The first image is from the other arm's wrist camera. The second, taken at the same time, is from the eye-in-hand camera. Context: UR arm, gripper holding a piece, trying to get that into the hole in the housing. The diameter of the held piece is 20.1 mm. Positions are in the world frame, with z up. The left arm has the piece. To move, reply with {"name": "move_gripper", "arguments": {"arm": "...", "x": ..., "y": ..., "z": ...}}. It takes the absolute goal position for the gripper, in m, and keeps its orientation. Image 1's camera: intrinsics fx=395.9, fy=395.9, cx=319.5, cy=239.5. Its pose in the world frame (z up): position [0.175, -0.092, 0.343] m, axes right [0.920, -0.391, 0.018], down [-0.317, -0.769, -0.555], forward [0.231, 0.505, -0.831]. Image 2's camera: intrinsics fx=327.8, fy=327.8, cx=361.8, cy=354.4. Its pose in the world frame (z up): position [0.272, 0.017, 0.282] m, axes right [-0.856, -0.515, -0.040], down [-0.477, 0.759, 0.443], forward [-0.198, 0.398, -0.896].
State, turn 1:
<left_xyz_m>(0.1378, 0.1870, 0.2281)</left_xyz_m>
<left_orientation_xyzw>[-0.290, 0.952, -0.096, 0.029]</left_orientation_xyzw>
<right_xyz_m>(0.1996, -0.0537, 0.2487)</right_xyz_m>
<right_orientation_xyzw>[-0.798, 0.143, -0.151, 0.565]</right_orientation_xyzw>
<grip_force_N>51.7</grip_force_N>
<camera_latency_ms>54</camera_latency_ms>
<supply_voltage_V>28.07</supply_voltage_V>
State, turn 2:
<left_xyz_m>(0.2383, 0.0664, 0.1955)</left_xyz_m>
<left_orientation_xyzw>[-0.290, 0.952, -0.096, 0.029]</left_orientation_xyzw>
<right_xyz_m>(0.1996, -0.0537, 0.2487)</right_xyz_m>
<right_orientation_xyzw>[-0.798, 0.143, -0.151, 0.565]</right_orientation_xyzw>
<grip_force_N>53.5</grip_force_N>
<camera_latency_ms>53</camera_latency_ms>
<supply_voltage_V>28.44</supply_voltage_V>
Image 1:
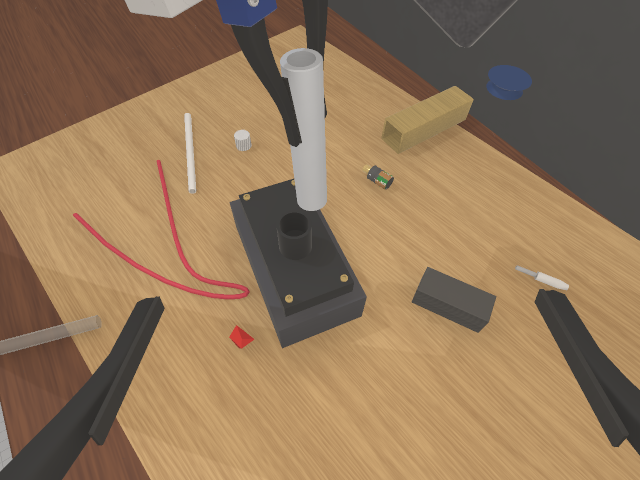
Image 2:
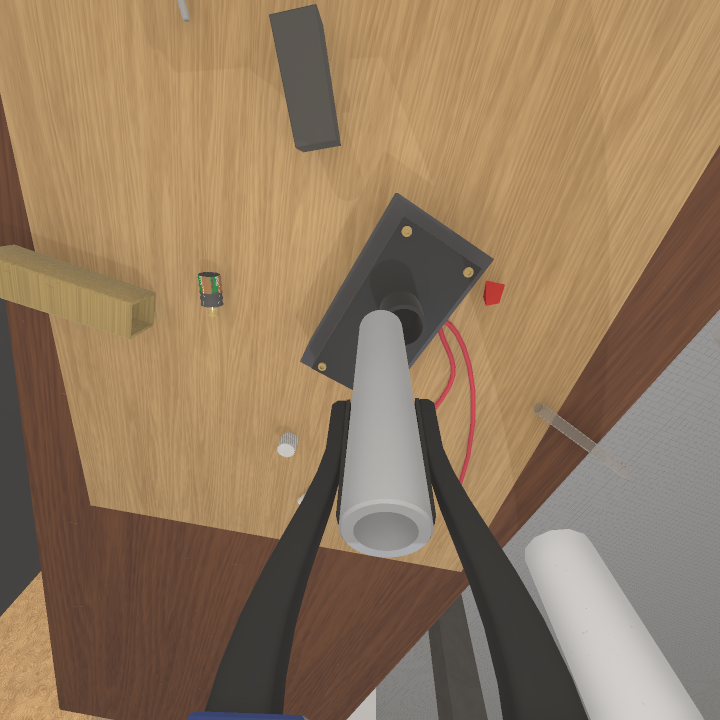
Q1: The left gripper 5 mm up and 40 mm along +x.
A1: {"name": "move_gripper", "arguments": {"arm": "left", "x": 0.2783, "y": 0.0664, "z": 0.2005}}
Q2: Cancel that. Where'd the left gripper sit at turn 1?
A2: (0.1378, 0.1870, 0.2281)
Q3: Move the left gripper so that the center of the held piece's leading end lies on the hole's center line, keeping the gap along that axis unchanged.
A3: {"name": "move_gripper", "arguments": {"arm": "left", "x": 0.2245, "y": 0.0656, "z": 0.1955}}
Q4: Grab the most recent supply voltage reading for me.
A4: 28.44 V
